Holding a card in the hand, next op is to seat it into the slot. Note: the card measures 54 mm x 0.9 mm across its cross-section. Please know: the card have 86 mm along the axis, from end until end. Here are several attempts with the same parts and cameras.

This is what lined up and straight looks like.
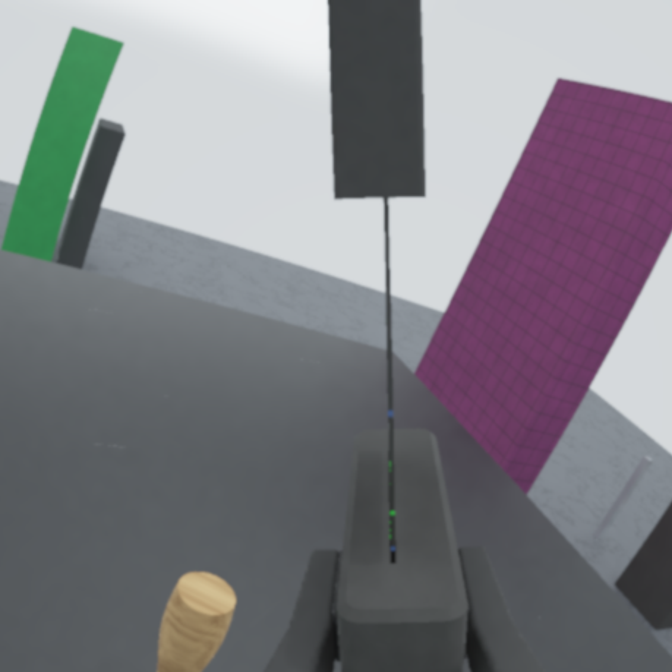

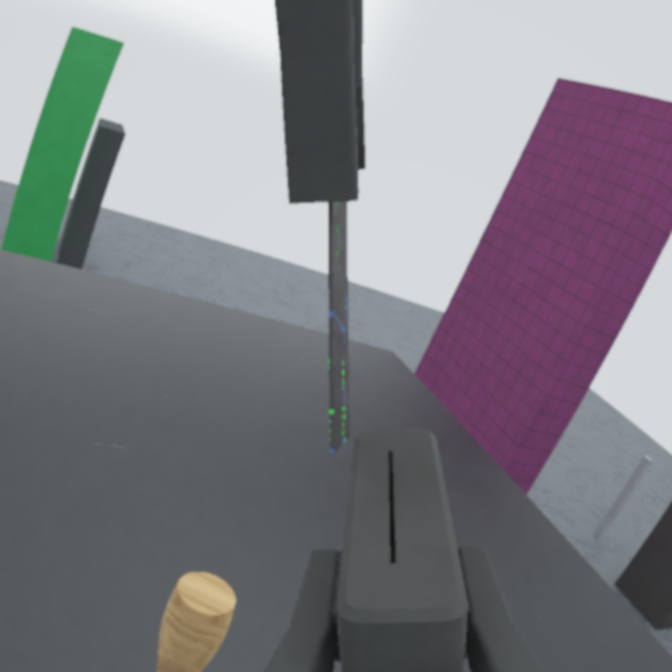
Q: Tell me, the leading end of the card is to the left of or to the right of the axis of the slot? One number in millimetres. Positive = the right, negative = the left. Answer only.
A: -11

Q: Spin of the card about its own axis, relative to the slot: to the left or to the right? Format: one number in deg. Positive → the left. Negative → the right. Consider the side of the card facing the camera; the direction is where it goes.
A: 0

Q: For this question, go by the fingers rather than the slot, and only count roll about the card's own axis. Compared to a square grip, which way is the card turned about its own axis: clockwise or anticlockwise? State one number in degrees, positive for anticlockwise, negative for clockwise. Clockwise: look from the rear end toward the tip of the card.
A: 0

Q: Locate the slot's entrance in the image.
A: [391, 498]

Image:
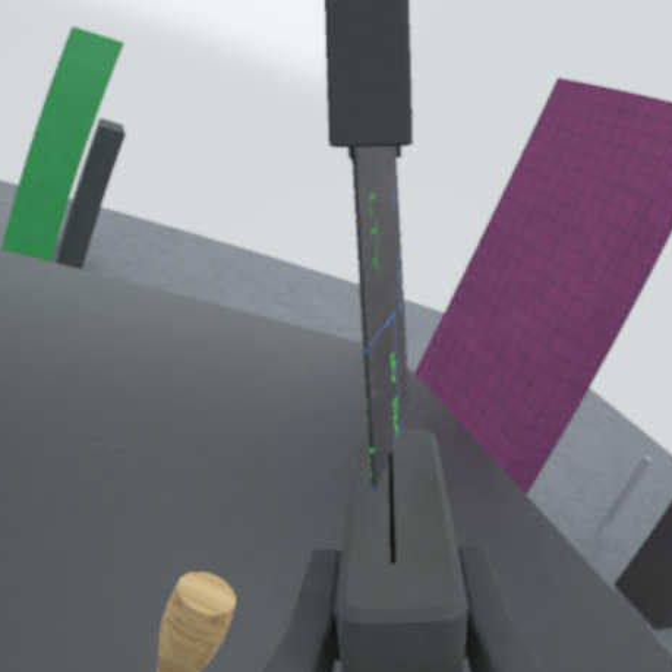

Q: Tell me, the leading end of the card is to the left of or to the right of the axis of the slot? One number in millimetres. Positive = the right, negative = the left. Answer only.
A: 1

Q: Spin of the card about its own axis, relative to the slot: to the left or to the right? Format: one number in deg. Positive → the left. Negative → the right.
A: 9

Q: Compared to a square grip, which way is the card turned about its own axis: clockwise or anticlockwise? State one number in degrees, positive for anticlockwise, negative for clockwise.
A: -9

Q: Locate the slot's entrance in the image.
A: [391, 498]

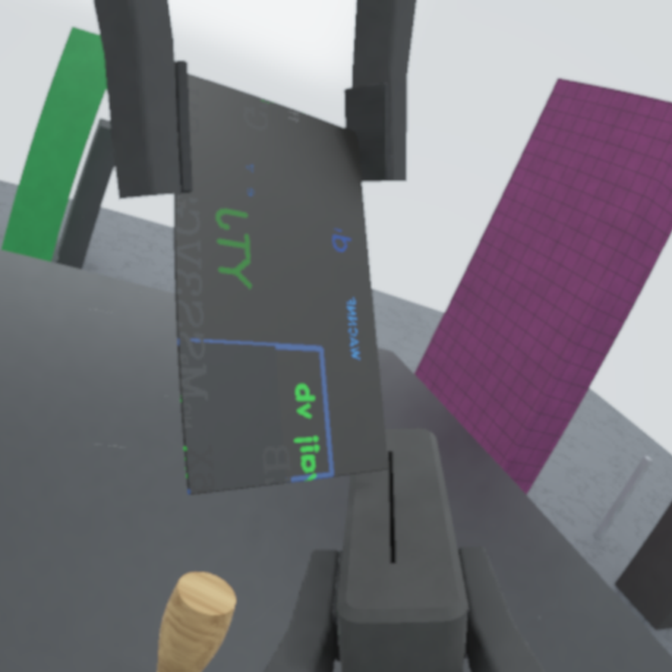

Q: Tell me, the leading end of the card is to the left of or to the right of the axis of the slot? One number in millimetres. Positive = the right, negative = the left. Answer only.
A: -20

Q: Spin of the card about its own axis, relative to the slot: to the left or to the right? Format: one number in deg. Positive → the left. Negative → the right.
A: 41

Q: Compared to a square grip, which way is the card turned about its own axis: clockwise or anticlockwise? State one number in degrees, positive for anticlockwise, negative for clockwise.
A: 0

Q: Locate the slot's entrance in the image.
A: [391, 498]

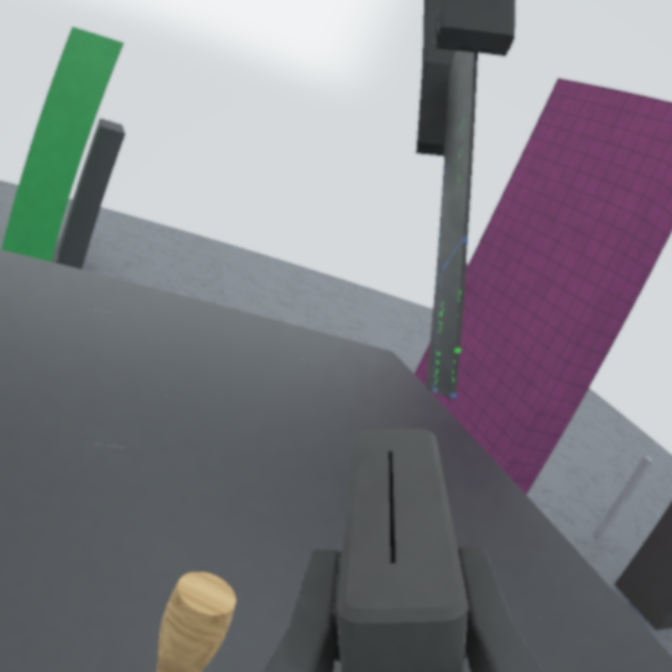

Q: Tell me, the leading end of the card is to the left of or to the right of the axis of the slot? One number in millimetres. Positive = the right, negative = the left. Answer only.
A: 10

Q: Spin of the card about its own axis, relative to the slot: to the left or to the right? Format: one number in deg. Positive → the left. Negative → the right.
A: 0

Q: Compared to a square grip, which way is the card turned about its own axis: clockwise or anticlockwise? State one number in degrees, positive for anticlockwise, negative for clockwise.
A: 0

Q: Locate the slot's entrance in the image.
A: [391, 498]

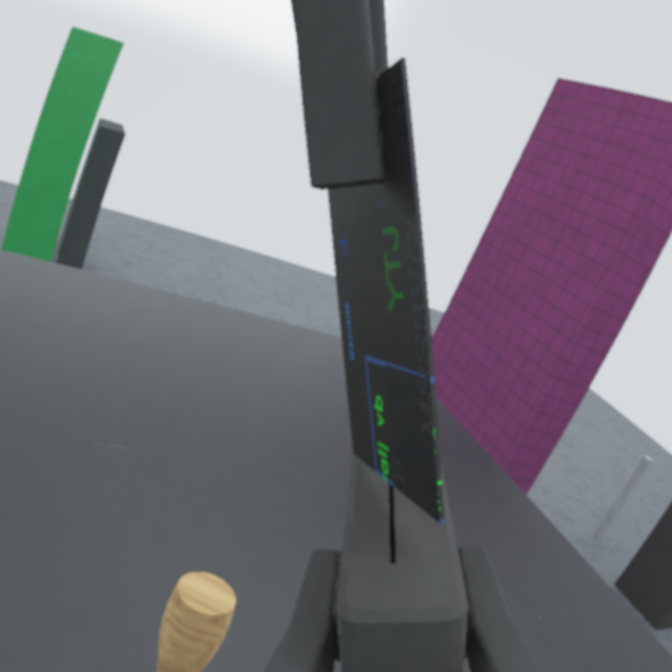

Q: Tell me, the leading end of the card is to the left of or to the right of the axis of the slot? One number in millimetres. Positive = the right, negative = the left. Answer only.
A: 0

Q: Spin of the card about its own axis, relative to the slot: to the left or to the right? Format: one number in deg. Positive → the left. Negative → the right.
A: -21

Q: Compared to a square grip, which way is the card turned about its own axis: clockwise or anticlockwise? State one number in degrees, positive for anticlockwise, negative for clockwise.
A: 26

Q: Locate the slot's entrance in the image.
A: [391, 498]
